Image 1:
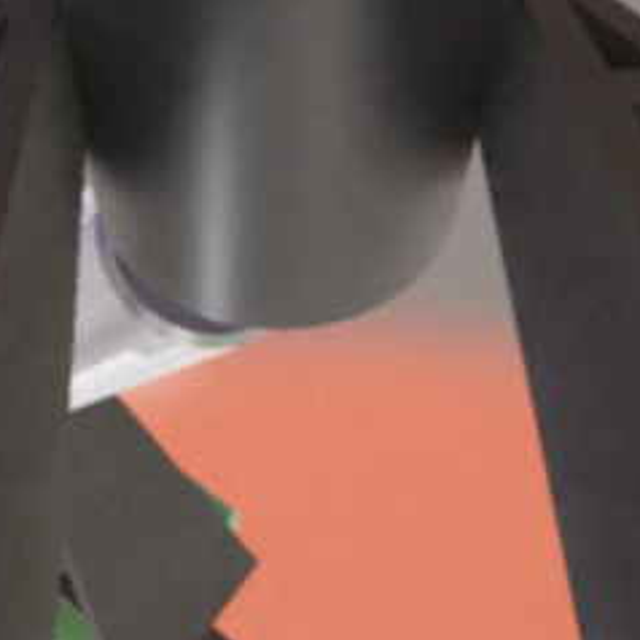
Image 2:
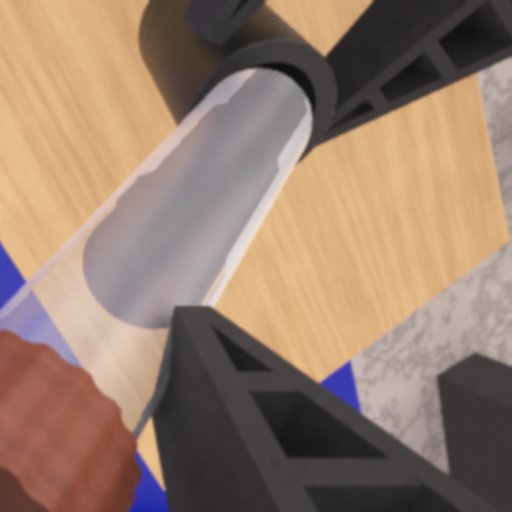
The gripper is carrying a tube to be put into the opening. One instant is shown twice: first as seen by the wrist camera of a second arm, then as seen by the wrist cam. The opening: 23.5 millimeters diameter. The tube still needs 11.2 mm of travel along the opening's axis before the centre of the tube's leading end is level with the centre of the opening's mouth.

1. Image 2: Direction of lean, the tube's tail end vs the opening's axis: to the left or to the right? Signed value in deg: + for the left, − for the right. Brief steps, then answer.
Tip at [253, 125]
50 mm back along its center line: [176, 227]
If it were straight, that would be at [346, 253]
The difference has a component of 158.1 px to the left
At about 6.33 px/mm, that's 158.1 / 6.33 = 25.0 mm
Its tail end leans asin(25.0 / 50) = 30° that way, so its tip points to the right
Answer: 30
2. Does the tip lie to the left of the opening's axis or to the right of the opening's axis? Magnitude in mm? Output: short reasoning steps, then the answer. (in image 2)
Tip at [253, 125], opening at [260, 117]
Gap along the axis ≈ 11.2 mm
Pushed straight in, it lands at [239, 105]
Its miss has a component of 24.8 px to the left
Scale that way ≈ 4.52 px/mm
Offset = 24.8 / 4.52 = 5.5 mm
Answer: left, 5.5 mm
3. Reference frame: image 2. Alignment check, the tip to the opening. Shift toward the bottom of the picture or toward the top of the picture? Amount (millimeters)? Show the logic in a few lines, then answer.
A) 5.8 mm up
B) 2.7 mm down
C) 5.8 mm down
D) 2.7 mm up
Tip at [253, 125], opening at [260, 117]
Gap along the axis ≈ 11.2 mm
Pushed straight in, it lands at [239, 105]
Its miss has a component of 12.9 px toward the top of the picture
Scale that way ≈ 4.74 px/mm
Offset = 12.9 / 4.74 = 2.7 mm
Answer: B
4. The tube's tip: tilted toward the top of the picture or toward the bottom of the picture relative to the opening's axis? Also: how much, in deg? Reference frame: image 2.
down, 1°
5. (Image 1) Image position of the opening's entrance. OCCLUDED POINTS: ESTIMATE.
[274, 170]
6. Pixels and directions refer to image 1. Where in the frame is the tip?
[209, 230]
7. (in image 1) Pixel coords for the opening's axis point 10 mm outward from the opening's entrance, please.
[271, 234]
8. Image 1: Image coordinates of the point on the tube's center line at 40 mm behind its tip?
[89, 306]
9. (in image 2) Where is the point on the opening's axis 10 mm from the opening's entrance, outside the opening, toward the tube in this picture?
[274, 136]
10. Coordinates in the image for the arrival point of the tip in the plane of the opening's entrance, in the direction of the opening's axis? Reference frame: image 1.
[207, 159]
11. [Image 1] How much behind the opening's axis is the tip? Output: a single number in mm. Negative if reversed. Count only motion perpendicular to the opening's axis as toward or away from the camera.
1.2
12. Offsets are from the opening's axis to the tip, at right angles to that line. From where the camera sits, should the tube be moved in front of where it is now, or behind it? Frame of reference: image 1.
in front
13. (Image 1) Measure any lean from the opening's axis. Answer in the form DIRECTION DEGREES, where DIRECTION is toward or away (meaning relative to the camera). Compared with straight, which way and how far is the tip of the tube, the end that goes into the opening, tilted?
toward 19
